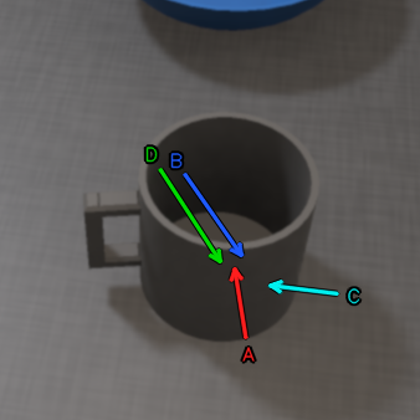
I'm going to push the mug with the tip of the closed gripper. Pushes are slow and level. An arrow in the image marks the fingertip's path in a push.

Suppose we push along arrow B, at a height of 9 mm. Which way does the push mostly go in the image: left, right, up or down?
down

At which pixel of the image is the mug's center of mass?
(210, 236)

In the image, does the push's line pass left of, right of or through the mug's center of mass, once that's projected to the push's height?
Right of it

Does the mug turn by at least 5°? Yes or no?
Yes
